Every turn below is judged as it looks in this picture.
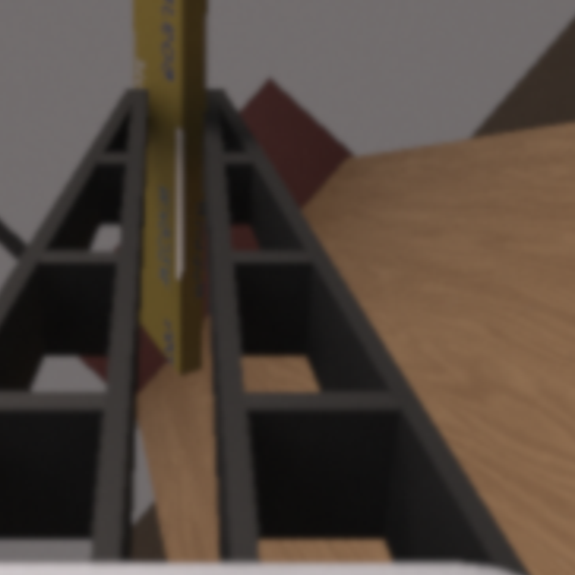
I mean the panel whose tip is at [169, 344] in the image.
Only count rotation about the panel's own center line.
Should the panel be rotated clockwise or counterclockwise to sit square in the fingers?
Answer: Clockwise

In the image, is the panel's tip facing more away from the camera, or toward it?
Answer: Away
